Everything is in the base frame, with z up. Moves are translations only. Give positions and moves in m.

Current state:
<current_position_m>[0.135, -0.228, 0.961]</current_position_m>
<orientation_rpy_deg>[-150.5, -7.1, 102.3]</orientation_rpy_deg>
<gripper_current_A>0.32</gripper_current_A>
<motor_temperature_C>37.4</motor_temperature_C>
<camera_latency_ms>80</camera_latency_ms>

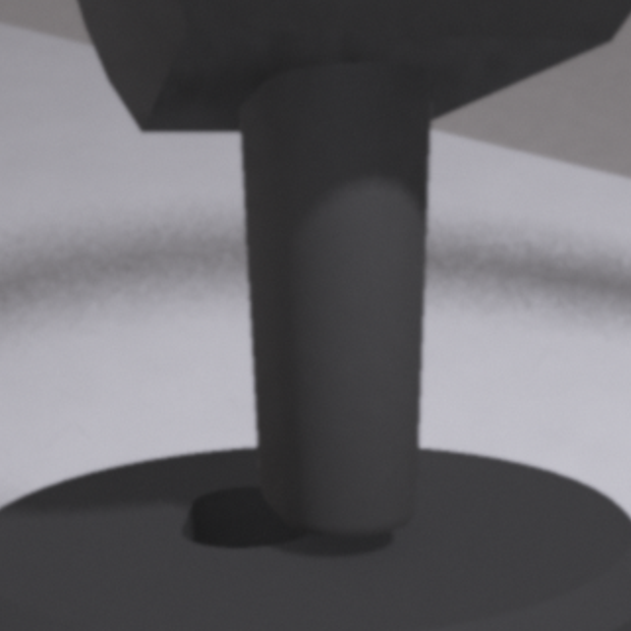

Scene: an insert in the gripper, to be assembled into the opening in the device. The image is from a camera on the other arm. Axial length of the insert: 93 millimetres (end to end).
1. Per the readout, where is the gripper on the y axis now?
-0.228

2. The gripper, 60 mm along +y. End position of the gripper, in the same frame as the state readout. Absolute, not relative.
[0.135, -0.168, 0.961]
